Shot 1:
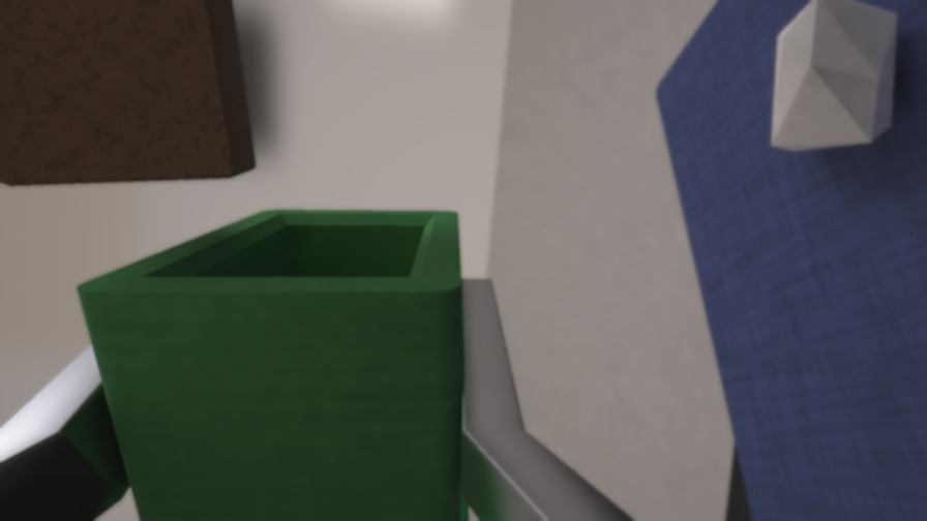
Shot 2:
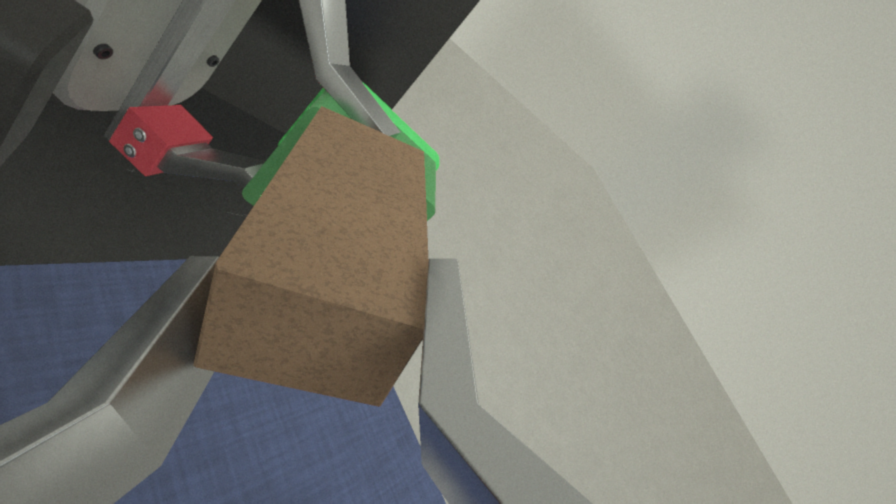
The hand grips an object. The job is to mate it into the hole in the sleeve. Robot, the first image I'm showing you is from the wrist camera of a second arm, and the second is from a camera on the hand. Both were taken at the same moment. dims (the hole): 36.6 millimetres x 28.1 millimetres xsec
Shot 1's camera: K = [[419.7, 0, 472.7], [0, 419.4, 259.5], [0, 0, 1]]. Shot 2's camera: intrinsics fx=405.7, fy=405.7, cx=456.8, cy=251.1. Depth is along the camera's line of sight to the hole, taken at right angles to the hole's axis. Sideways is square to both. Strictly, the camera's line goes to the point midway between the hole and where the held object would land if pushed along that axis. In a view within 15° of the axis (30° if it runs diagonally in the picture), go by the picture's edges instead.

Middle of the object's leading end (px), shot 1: (165, 175)
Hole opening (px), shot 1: (331, 236)
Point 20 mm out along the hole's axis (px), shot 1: (320, 106)
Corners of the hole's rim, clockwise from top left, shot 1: (170, 271), (286, 215), (425, 216), (405, 271)
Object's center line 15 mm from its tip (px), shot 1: (142, 60)
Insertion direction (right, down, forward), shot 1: [-0.02, 0.96, 0.29]
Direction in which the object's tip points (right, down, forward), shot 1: [0.02, 0.97, 0.26]
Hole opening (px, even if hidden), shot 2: (341, 203)
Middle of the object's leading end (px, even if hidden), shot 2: (362, 161)
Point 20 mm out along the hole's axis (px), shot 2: (327, 235)
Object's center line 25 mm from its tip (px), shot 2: (350, 203)
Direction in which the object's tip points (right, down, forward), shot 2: [-0.08, -0.57, 0.81]
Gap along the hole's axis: 10.1 mm
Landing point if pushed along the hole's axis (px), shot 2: (367, 148)
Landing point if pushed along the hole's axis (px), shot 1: (178, 244)
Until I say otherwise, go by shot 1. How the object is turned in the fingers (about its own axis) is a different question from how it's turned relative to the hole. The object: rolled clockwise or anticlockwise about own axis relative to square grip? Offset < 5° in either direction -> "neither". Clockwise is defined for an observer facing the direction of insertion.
Clockwise
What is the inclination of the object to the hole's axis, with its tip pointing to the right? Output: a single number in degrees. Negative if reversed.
1
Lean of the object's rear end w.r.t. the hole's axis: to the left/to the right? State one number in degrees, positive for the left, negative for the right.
1
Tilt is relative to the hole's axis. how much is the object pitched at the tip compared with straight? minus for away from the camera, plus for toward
+2°
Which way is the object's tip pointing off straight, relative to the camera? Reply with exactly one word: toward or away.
toward
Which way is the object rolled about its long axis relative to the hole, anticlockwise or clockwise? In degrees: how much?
Anticlockwise, 19°
